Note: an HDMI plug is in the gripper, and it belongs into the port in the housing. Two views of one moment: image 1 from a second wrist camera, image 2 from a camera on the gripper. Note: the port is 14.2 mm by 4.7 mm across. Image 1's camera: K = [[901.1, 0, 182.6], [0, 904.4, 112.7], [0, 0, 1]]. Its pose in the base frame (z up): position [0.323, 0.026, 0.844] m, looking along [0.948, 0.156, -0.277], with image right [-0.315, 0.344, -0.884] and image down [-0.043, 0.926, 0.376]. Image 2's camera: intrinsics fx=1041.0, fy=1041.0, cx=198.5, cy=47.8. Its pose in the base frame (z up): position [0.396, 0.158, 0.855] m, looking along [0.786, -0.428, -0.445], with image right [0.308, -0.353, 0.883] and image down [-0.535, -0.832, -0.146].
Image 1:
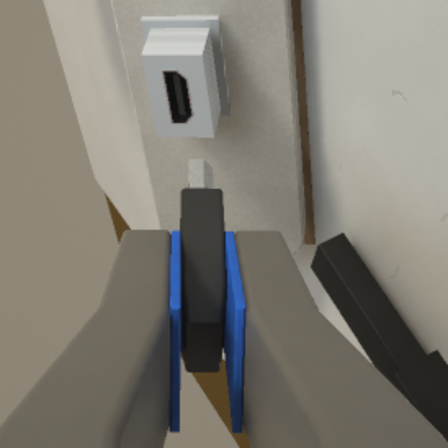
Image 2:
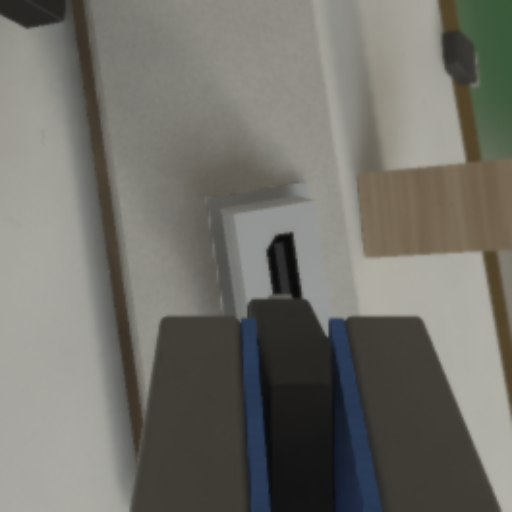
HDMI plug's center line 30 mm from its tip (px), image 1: [202, 313]
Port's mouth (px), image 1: [178, 97]
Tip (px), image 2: [273, 350]
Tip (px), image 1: [199, 186]

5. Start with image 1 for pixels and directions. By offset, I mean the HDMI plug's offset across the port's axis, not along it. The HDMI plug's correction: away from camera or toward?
Away from the camera.
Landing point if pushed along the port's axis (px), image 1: [222, 88]
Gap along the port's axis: 30 mm
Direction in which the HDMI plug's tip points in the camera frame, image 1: [0.00, -0.62, 0.78]
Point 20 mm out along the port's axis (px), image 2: [323, 302]
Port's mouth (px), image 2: [285, 279]
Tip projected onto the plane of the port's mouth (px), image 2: [225, 307]
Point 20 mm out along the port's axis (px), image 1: [160, 159]
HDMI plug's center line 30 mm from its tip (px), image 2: [295, 429]
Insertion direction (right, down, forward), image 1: [0.18, -0.64, 0.75]

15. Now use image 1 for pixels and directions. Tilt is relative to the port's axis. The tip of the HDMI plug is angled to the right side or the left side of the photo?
It is angled to the left side.

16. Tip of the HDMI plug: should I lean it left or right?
Right.

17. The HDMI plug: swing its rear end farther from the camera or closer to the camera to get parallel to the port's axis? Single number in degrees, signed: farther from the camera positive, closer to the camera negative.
3.6

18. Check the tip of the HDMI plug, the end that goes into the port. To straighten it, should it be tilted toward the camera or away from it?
Toward the camera
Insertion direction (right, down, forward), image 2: [-0.18, 0.06, 0.98]

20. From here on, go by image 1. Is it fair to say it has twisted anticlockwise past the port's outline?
No

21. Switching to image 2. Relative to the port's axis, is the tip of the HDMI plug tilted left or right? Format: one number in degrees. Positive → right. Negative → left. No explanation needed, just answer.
10.3

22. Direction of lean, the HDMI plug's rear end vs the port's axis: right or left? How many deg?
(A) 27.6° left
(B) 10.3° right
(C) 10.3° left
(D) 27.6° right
C
